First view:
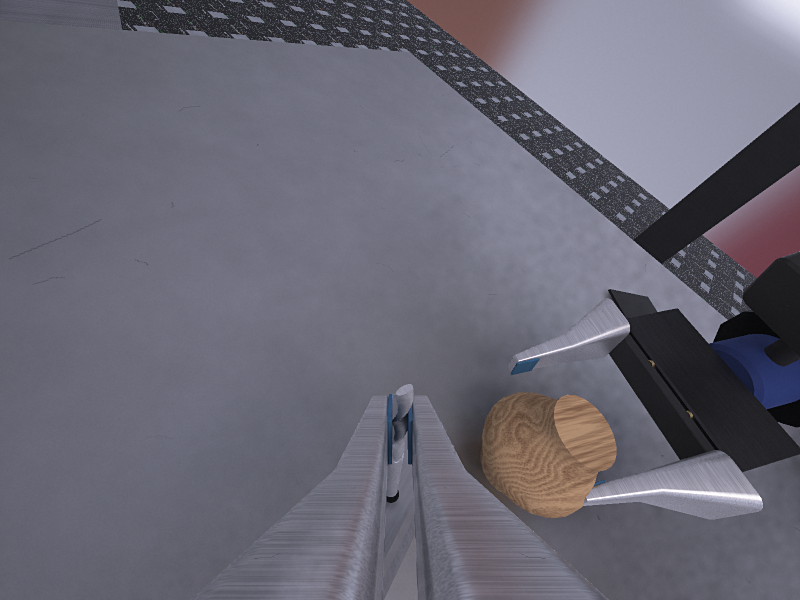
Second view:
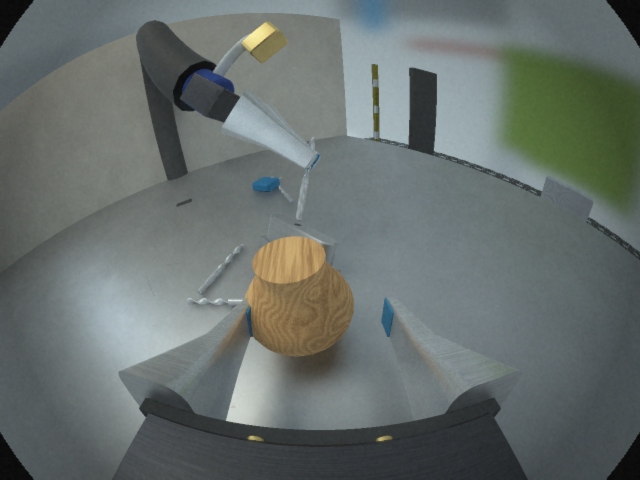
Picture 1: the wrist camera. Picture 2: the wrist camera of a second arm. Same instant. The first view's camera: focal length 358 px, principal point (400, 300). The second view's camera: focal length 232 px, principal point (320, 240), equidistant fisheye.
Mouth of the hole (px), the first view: (391, 494)
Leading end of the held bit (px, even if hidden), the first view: (390, 490)
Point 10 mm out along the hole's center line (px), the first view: (391, 484)
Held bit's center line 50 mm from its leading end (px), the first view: (398, 432)
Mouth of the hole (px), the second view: (297, 224)
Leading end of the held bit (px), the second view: (298, 219)
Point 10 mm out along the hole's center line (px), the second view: (300, 214)
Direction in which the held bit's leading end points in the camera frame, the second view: [-0.18, 0.92, 0.34]
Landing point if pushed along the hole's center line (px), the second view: (297, 224)
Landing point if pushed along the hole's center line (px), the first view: (390, 494)

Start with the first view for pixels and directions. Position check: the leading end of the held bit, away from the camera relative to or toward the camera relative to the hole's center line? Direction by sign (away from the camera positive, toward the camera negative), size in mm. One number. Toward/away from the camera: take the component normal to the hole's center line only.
-0.3

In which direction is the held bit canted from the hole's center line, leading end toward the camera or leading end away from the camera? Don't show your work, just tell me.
Away

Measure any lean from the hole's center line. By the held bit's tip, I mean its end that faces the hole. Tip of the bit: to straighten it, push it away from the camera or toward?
Toward

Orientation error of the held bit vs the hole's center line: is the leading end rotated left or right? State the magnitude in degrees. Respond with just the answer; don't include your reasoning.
Left, 3°

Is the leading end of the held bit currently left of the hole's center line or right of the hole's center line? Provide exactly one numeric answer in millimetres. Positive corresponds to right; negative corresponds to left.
-0.3
